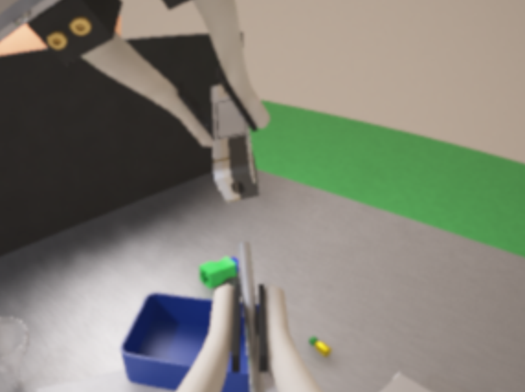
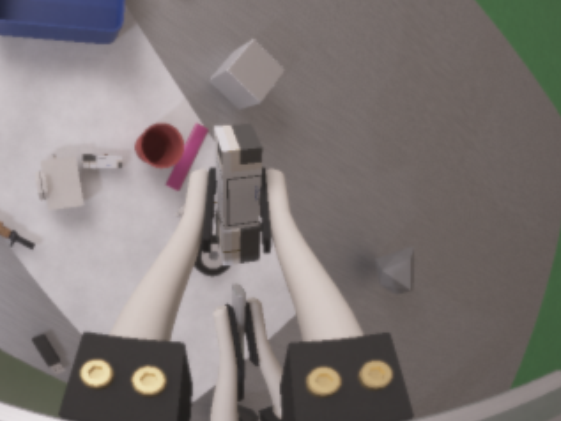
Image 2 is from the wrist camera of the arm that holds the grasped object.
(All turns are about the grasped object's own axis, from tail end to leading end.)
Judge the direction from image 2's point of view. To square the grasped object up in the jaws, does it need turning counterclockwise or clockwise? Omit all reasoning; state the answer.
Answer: Clockwise
